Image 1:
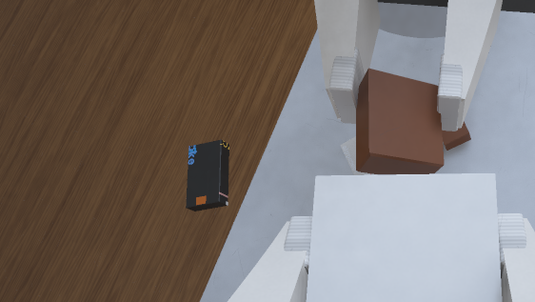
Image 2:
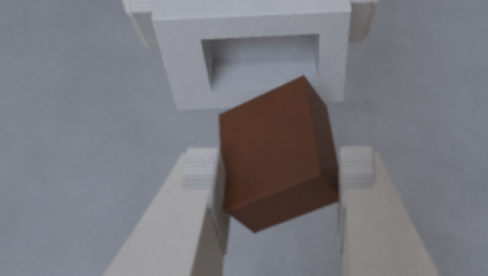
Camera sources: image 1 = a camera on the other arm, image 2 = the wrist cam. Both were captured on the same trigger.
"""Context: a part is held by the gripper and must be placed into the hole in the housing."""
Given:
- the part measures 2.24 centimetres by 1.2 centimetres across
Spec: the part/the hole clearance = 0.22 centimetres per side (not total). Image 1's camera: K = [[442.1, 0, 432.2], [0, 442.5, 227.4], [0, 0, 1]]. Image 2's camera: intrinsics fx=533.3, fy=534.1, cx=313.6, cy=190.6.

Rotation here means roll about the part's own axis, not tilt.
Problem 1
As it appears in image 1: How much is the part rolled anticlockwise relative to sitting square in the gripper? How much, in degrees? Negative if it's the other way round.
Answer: -26
